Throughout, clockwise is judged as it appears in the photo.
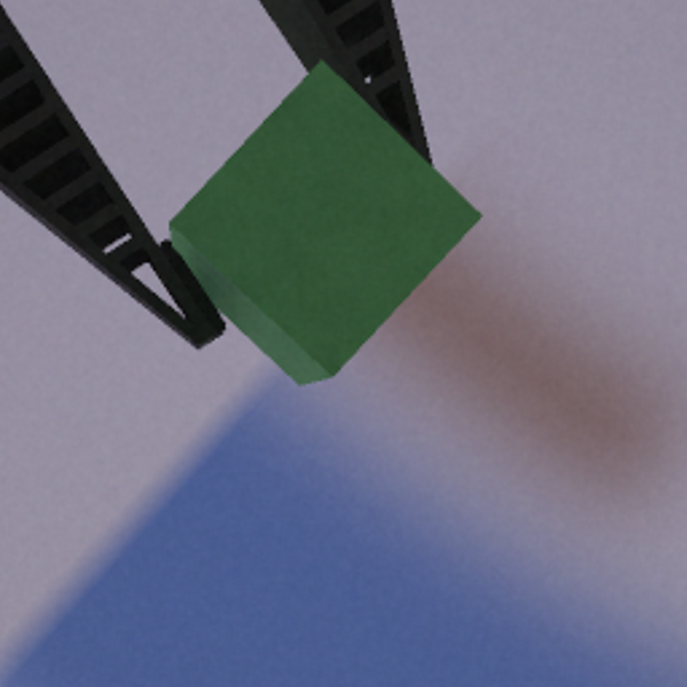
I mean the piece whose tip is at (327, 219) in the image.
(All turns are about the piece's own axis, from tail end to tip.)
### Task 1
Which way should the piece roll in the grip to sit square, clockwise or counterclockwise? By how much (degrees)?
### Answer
Clockwise, 14°

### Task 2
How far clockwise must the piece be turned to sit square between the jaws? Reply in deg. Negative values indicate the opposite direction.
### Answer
+14

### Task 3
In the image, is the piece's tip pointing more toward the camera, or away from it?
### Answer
Toward
